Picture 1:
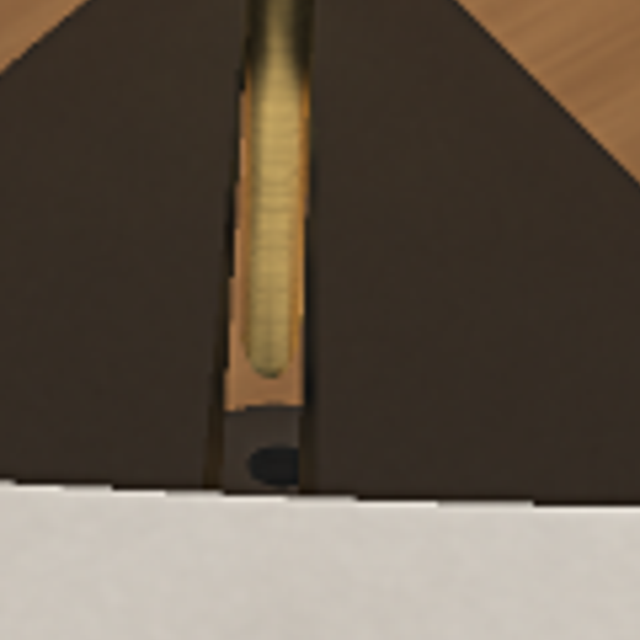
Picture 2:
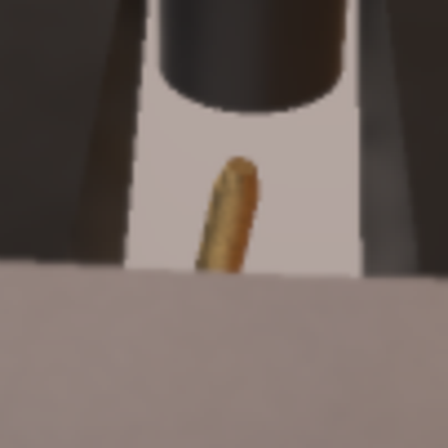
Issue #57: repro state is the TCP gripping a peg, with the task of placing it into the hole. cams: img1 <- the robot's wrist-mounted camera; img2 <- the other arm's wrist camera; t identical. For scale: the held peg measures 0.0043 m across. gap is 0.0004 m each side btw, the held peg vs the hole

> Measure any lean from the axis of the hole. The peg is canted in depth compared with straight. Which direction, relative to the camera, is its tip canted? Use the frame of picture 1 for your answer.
Away from the camera
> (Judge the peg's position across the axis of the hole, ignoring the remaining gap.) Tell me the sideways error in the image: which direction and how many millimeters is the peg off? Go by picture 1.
Left, 1 mm
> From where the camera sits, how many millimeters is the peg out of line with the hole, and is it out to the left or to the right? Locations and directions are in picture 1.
1 mm, to the left
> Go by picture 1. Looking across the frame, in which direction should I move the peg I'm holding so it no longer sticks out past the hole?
To the right.
